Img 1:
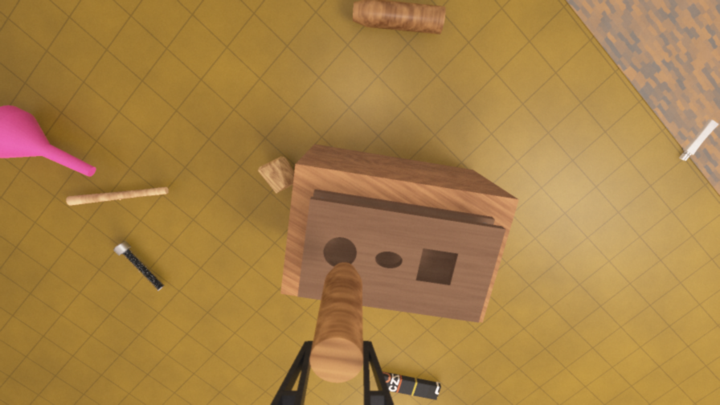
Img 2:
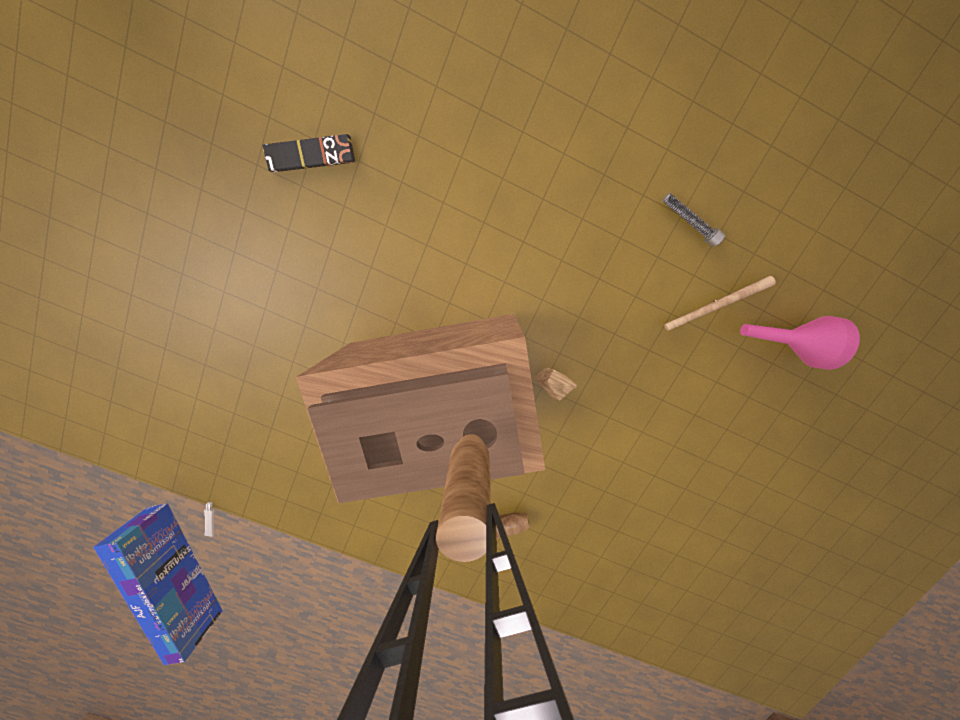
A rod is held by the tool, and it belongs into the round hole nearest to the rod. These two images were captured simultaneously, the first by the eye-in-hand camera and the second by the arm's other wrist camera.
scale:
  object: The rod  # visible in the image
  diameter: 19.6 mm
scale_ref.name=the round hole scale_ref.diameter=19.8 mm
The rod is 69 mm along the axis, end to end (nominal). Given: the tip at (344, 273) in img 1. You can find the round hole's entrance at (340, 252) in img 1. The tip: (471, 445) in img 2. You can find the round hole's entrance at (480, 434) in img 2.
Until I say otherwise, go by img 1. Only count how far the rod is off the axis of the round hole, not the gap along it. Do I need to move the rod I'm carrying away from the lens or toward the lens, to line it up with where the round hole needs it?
I need to move it toward the lens.
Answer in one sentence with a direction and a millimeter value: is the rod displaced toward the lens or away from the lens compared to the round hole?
It is displaced 3.7 mm away from the lens.
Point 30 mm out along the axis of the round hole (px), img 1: (337, 276)
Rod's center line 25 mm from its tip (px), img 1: (342, 297)
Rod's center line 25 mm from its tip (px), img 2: (469, 471)
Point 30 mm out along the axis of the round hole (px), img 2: (479, 461)
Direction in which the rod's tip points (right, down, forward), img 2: [0.00, -0.28, 0.96]
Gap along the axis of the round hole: 18.5 mm
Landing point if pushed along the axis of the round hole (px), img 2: (472, 430)
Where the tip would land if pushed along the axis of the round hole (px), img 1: (345, 258)
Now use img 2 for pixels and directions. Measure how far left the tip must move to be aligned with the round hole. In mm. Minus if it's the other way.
-4.5
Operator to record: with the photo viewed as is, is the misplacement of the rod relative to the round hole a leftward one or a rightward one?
Leftward
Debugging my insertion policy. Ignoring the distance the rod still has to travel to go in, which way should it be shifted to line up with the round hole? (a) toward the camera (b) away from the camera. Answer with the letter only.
b
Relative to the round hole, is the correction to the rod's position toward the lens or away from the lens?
Away from the lens
